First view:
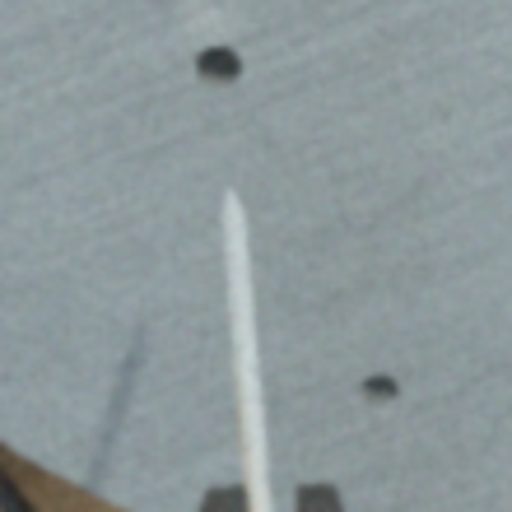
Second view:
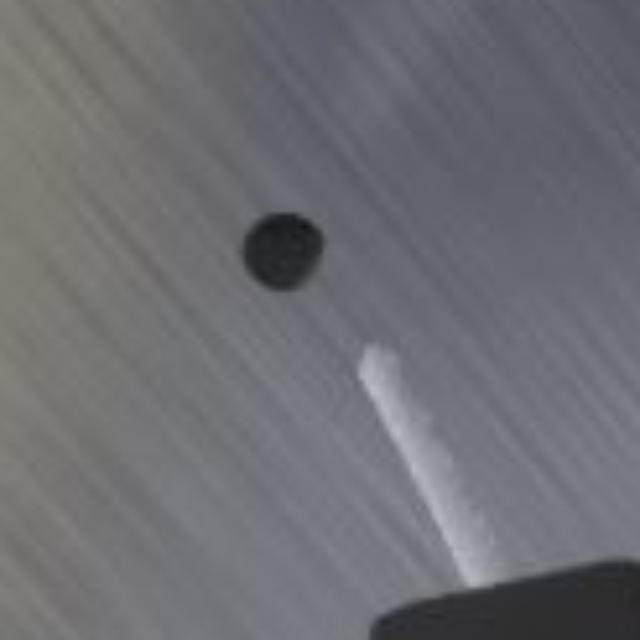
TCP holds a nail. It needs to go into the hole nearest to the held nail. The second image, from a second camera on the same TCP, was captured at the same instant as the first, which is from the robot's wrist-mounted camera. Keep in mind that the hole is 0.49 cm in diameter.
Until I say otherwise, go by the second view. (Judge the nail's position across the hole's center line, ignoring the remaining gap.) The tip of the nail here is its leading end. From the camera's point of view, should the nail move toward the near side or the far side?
Toward the far side.
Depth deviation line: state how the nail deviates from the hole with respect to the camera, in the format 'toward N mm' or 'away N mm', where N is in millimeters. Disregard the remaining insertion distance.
toward 1 mm
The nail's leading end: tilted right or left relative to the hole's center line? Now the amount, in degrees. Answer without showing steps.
Left, 11°
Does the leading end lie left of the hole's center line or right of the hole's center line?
Right
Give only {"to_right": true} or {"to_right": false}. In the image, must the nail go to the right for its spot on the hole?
{"to_right": false}
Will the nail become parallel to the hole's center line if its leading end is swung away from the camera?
No
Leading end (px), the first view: (230, 190)
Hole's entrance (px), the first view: (218, 67)
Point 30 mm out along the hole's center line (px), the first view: (236, 229)
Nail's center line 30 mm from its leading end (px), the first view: (251, 435)
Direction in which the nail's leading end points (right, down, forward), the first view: [-0.12, -0.77, 0.63]
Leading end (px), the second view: (368, 346)
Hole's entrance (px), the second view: (284, 252)
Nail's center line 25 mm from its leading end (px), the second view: (470, 540)
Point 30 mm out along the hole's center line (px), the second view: (277, 490)
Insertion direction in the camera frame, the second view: [0.03, -0.50, 0.87]
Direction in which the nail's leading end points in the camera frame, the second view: [-0.16, -0.45, 0.88]
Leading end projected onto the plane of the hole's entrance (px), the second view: (366, 229)
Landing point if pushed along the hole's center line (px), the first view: (221, 109)
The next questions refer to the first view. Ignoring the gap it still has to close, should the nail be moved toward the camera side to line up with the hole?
Yes
